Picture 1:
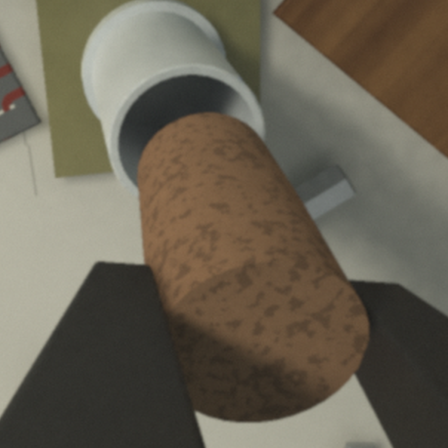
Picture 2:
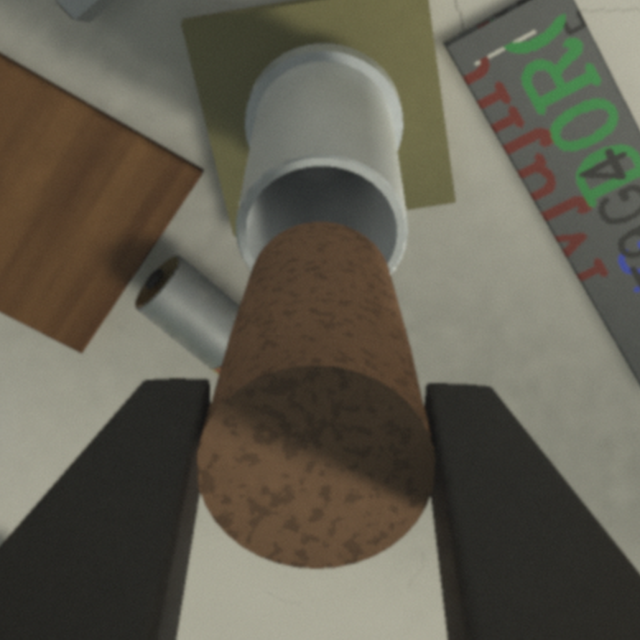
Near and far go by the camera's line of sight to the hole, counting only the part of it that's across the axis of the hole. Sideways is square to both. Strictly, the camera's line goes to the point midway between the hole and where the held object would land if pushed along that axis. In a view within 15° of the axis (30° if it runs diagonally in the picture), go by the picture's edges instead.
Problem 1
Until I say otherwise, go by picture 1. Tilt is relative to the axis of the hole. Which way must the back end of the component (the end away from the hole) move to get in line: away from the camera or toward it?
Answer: Toward it
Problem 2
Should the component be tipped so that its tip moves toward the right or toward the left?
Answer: Its tip should move toward the left.
